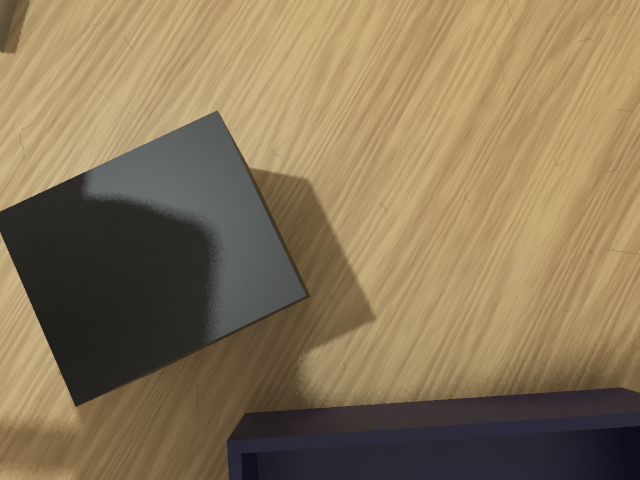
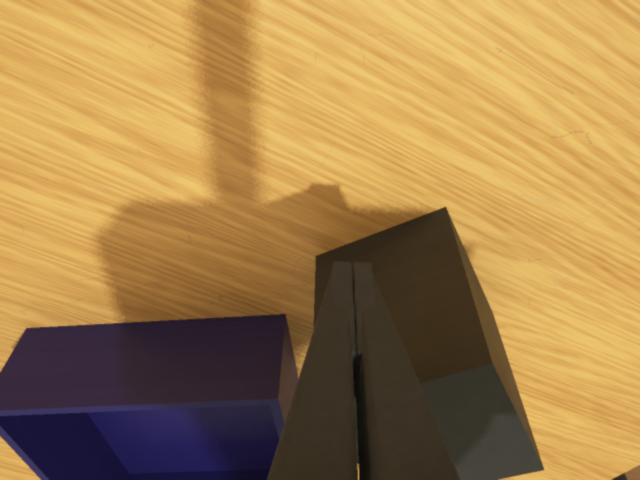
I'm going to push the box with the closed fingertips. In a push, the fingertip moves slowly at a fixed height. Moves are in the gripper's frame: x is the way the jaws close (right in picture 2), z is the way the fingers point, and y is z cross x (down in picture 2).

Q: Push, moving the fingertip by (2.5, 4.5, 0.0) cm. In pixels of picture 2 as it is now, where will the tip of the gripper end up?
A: (415, 383)

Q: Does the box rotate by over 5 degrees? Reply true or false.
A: false
